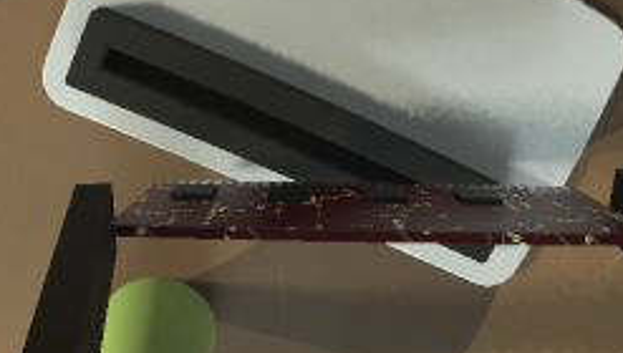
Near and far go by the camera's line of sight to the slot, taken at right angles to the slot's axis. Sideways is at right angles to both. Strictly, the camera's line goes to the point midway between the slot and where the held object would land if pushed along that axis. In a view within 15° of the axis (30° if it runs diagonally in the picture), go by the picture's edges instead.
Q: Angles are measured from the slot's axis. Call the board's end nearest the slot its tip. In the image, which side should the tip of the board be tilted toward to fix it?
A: Left
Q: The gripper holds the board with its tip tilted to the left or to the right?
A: The tip is tilted to the right.
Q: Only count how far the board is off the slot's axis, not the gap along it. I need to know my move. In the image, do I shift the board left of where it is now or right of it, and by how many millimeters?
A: Left of it, 6.7 mm
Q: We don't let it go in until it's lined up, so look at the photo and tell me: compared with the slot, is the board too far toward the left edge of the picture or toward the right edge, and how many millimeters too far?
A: Toward the right edge, 6.7 mm
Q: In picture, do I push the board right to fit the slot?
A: No
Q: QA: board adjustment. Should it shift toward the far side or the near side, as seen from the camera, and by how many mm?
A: Near side, 9.9 mm
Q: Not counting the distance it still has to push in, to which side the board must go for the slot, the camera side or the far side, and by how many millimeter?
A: To the camera side, 9.9 mm.
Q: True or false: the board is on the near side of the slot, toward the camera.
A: False
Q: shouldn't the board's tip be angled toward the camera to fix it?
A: yes
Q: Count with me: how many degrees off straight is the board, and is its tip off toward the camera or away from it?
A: 11 degrees, away from the camera.
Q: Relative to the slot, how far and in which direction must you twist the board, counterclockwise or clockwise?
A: Twist it 25° clockwise.
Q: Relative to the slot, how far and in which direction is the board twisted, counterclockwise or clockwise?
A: It's twisted 25° counterclockwise.
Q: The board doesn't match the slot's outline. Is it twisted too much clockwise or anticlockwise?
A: anticlockwise
